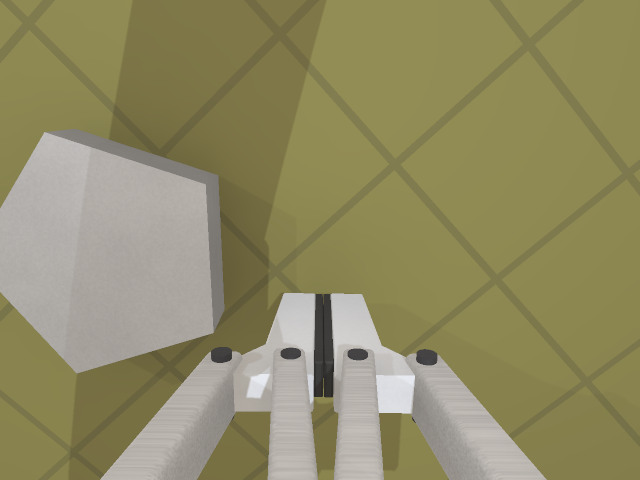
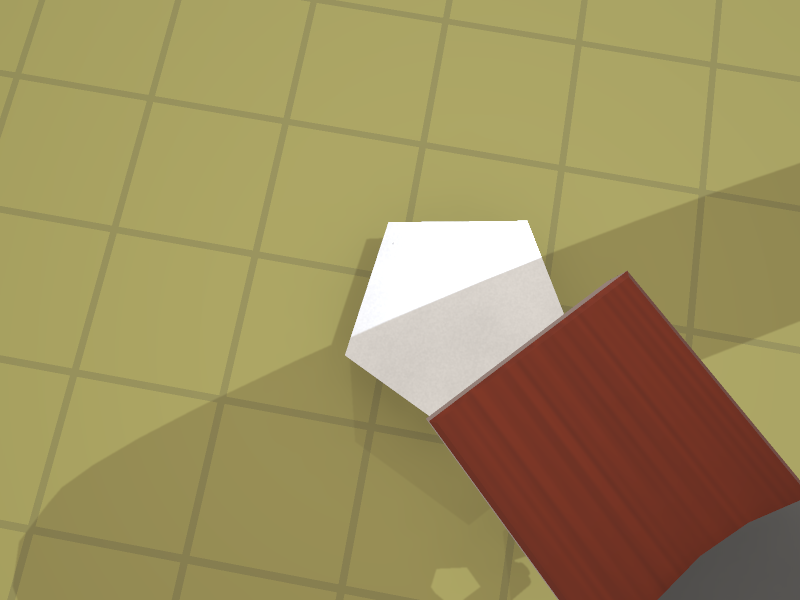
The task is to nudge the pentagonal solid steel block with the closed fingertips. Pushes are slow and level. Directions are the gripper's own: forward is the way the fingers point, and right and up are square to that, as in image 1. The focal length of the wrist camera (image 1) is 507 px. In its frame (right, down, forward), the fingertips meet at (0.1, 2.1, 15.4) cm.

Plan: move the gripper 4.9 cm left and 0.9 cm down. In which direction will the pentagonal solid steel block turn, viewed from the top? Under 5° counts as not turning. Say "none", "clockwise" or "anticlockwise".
clockwise
